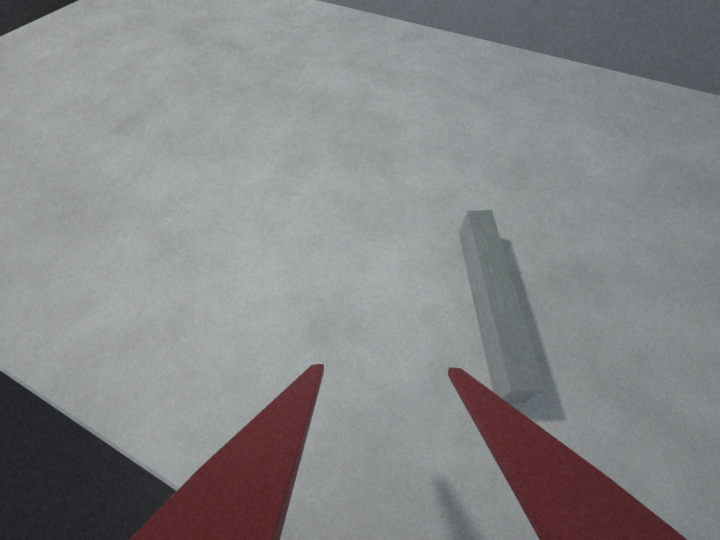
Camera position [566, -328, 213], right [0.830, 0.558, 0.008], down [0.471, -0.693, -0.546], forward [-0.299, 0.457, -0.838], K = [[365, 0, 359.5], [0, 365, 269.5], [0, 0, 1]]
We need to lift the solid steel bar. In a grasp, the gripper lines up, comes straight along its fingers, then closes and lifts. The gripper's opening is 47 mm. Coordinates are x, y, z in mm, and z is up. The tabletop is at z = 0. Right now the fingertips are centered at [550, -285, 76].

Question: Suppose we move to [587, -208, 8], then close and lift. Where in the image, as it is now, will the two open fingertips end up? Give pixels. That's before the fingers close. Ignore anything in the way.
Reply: [458, 332] and [536, 334]

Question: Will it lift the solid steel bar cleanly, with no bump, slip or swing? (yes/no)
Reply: yes

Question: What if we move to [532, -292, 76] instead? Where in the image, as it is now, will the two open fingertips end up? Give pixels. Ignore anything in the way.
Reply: [274, 354] and [396, 357]

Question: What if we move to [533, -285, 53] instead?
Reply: [296, 363] and [401, 366]

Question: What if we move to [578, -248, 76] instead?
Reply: [434, 331] and [551, 334]

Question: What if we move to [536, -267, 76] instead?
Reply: [321, 313] and [435, 315]
